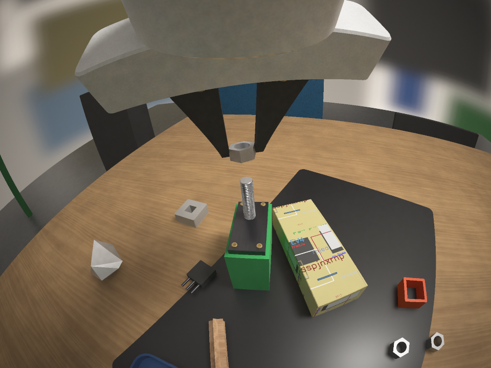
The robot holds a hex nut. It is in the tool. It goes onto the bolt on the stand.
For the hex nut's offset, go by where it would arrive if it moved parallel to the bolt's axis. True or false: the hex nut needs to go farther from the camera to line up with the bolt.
True
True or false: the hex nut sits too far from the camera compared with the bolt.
False
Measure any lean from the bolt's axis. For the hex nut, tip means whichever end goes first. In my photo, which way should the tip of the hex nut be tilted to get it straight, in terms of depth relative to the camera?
Away from the camera
